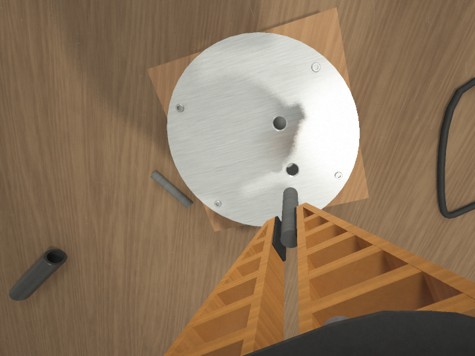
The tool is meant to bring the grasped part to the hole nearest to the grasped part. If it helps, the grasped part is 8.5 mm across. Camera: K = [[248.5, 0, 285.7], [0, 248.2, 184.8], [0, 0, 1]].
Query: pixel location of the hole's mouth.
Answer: [292, 170]
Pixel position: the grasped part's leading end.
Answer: [290, 194]
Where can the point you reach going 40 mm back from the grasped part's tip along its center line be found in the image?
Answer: [290, 229]
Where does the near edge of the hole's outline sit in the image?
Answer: [292, 164]
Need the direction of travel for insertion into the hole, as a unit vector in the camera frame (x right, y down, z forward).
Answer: [0.05, -0.35, 0.94]
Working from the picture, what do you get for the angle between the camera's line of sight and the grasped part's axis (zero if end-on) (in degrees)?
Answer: 22°
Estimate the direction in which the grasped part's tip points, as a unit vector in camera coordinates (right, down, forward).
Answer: [0.01, -0.35, 0.94]
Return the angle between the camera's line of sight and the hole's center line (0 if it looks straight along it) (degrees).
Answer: 17°
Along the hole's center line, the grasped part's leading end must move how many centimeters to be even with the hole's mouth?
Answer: Hard to tell at this size: probably 3.70 to 5.70 cm. A closer look would help.
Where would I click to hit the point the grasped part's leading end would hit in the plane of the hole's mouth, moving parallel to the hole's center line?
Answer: [292, 172]
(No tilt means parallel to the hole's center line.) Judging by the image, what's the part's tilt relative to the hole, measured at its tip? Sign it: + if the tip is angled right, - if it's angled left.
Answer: -2°
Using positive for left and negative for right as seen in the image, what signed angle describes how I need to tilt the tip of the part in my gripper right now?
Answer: -2°
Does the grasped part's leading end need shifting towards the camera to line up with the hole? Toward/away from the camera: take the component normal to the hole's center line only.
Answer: yes
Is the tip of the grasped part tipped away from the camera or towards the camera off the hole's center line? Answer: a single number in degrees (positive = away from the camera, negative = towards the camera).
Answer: 0
